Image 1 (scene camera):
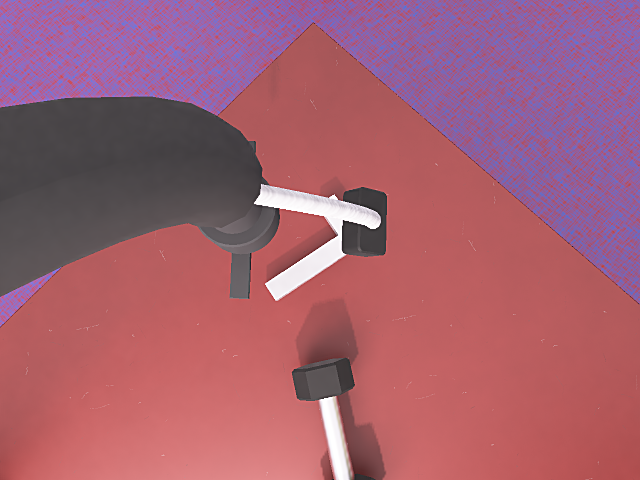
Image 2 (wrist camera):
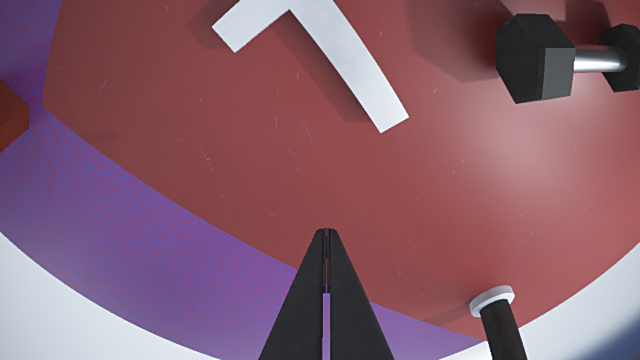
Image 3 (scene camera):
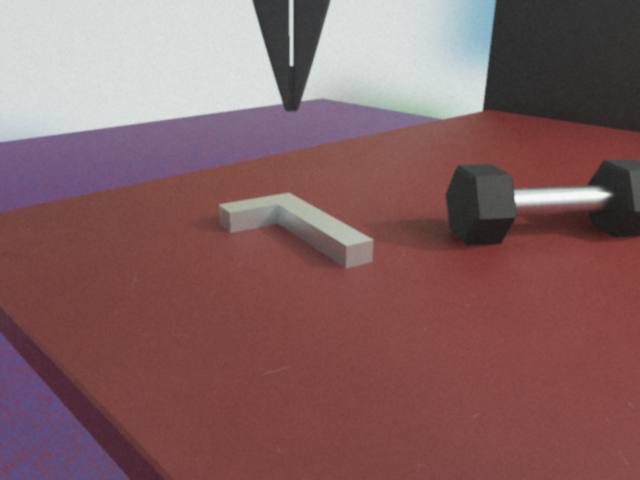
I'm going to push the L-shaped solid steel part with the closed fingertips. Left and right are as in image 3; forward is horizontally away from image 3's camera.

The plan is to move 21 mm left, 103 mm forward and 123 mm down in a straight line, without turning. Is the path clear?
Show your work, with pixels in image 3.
Path of the gripper's tip: (291, 110) to (274, 225)
Height above the table: 116 mm to -7 mm
After 129 mm, a finger hits the L-shaped solid steel part at (281, 206).
Answer: No
